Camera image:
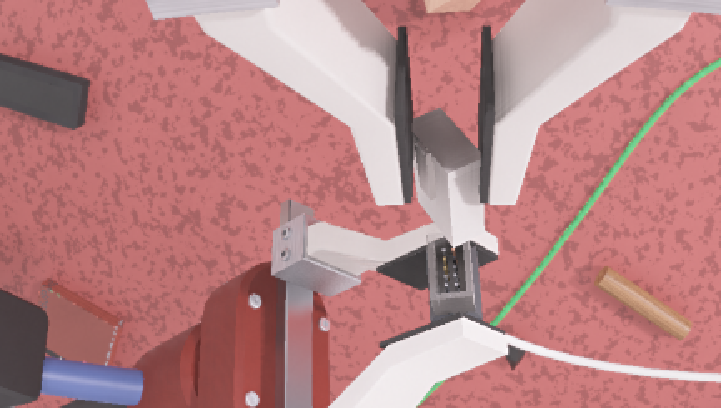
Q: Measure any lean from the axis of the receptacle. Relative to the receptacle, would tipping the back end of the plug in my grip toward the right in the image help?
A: No
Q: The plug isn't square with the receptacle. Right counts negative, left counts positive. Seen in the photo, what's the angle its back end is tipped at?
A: -4°
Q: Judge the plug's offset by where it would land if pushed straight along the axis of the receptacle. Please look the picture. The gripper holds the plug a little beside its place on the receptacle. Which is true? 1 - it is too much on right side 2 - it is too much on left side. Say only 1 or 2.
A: 1
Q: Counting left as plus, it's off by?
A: -2.6 mm
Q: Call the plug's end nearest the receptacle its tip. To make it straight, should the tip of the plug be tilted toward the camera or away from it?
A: The tip should be tilted 10° away from the camera.
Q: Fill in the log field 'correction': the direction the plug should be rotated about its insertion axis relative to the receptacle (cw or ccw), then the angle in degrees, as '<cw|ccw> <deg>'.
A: cw 27
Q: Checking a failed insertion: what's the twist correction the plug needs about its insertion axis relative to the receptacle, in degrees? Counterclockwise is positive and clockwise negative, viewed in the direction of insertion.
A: -27°
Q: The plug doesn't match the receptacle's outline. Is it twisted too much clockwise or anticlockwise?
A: anticlockwise
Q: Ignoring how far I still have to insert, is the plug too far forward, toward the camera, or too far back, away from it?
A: It's too far forward.
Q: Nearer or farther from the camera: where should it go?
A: farther
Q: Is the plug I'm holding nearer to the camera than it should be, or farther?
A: It's nearer than it should be.
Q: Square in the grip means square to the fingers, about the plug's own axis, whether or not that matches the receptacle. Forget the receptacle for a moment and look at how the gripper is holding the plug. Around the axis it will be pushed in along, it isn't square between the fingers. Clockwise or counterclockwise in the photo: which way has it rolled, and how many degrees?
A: counterclockwise, 30 degrees
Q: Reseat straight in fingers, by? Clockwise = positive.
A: +30°
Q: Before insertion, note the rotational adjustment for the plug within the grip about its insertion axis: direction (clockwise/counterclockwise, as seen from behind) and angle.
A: Clockwise, 30°
